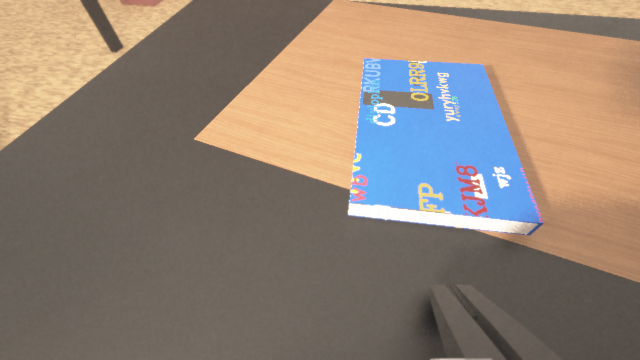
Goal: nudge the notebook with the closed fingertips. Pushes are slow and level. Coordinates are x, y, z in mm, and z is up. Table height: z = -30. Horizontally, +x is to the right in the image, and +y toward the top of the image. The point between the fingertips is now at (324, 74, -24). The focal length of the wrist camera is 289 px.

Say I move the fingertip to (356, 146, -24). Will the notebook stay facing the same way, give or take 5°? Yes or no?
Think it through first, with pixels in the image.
The push goes from (448, 288) to (469, 164).
In the image, it goes mostly up.
The center of mass is at (427, 126).
The push's line passes right of the center of mass.
Pushing up, right of the center of mass, turns it counterclockwise.
Answer: No
